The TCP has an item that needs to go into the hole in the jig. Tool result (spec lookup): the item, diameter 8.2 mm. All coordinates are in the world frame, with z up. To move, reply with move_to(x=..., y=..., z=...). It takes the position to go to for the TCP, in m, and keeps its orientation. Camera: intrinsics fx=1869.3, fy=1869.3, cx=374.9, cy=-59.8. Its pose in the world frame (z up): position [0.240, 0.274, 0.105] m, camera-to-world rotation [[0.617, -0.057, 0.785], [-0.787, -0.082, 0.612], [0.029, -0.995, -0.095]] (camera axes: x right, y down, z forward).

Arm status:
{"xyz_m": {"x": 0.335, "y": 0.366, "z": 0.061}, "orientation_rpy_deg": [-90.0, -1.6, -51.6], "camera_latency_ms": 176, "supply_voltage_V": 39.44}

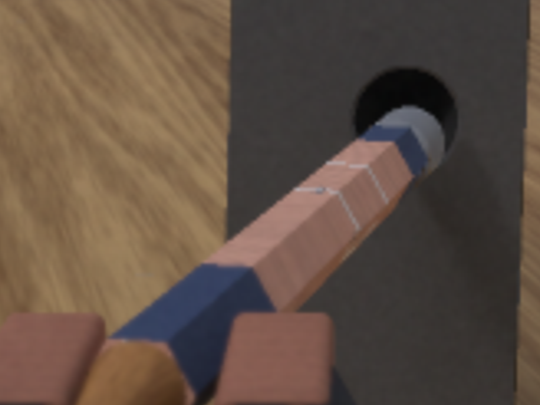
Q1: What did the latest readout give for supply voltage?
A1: 39.44 V
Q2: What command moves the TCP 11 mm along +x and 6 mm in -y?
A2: move_to(x=0.346, y=0.360, z=0.061)
